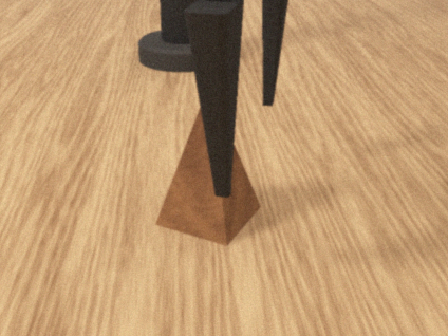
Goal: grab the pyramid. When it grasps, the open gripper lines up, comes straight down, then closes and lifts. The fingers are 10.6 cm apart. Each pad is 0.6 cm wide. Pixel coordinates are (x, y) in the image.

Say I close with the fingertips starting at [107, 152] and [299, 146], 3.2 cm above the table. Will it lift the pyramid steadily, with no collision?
No
